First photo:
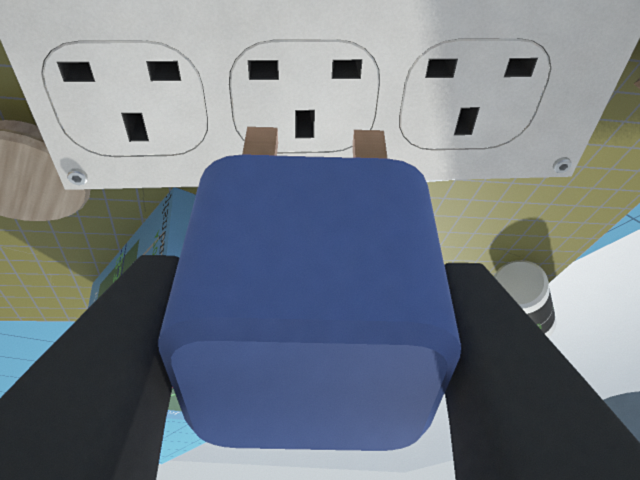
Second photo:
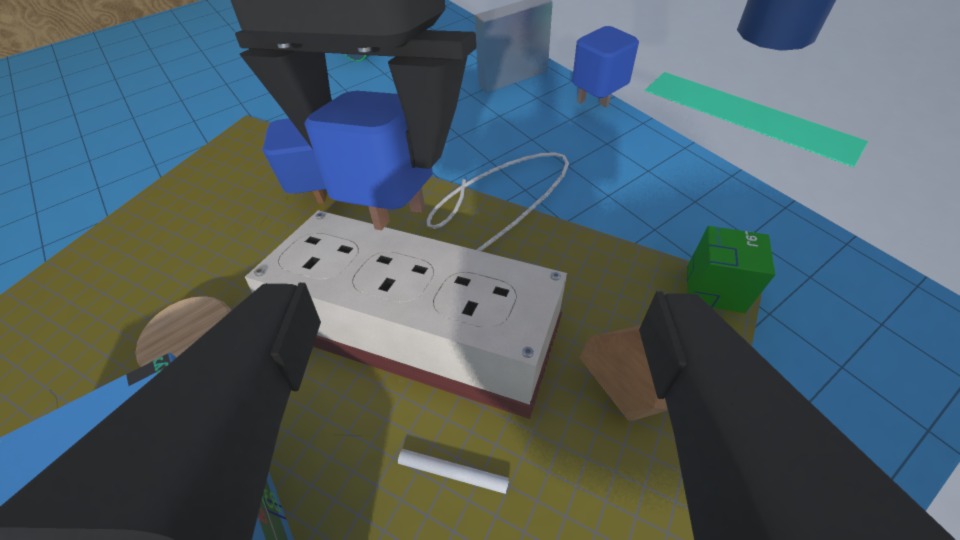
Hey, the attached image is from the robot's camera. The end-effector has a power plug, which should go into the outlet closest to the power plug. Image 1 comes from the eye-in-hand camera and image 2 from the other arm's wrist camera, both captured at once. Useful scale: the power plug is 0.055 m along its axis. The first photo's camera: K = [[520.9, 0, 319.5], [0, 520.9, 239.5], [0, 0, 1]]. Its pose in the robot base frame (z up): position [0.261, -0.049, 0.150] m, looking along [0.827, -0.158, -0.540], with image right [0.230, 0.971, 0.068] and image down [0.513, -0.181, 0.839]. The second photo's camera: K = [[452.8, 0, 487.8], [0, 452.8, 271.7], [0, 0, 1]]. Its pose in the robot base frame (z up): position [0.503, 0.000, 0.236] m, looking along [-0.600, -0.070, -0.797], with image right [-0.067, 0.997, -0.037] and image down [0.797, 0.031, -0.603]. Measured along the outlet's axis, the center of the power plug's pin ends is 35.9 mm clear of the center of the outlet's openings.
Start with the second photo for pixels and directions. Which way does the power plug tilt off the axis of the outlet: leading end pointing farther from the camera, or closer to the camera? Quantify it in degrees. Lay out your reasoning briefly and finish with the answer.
If it were straight, the power plug would be seen about 54° from end-on
It's seen about 57° from end-on
Its rear end leans 57 - 54 = 3° farther from the camera, so its leading end points closer to the camera
Answer: 3° closer
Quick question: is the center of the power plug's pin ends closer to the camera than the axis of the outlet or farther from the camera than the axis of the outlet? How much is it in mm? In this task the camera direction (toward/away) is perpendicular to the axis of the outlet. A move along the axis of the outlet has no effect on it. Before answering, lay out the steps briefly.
The second photo: leading end at (390, 217), outlet at (393, 275)
The first photo: leading end at (314, 170), outlet at (305, 101)
Let g be the gap along the axis, d the offset away from the second photo's camera, and s the offset to the right in the second photo
s ≈ 2.7 mm
In the second photo it looks 28.9 mm out along the axis: 0.73 g + 0.68 d = 28.9
In the first photo it looks 15.0 mm out along the axis: 0.53 g - 0.75 d - 0.4 s = 15.0
Solving: g = 35.9 mm, d = 3.9 mm
Answer: 3.9 mm farther
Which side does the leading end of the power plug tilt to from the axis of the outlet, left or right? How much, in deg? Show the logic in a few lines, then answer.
Leading end at (390, 217)
50 mm back along its center line: (366, 120)
If it were straight, that would be at (375, 121)
The difference has a component of 8.2 px left
At about 2.41 px/mm, that's 8.2 / 2.41 = 3.4 mm
Its rear end leans asin(3.4 / 50) = 4° that way, so its leading end points right
Answer: 4° right
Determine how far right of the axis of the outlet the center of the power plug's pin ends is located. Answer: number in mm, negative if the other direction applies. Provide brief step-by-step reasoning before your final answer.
Leading end at (390, 217), outlet at (393, 275)
Gap along the axis ≈ 35.9 mm
Pushed straight in, it lands at (398, 270)
Its miss has a component of 5.0 px right
Scale that way ≈ 1.86 px/mm
Offset = 5.0 / 1.86 = 2.7 mm
Answer: 2.7
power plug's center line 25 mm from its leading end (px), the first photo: (312, 253)
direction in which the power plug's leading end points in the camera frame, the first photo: [0.01, -0.73, 0.69]
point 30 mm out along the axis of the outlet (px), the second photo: (386, 232)
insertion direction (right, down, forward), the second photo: [-0.02, 0.73, 0.68]
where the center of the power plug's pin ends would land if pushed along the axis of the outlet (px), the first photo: (305, 86)
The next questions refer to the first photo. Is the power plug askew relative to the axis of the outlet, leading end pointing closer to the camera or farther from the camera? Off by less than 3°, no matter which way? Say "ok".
ok
